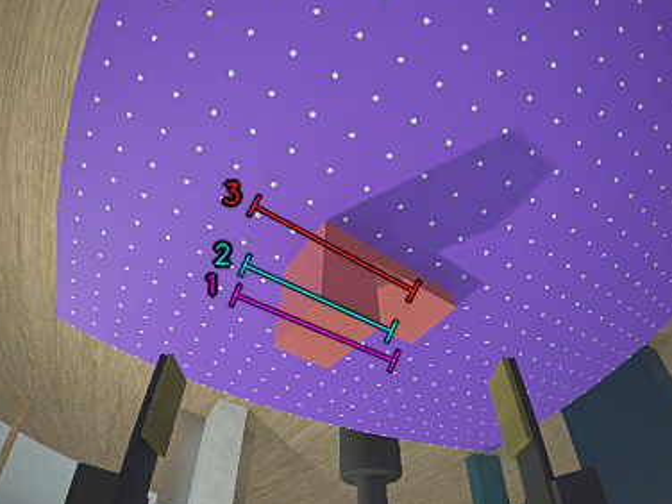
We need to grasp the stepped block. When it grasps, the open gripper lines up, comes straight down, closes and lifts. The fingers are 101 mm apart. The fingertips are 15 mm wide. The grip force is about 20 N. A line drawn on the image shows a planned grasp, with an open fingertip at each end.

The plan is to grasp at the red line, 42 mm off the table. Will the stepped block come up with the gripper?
No
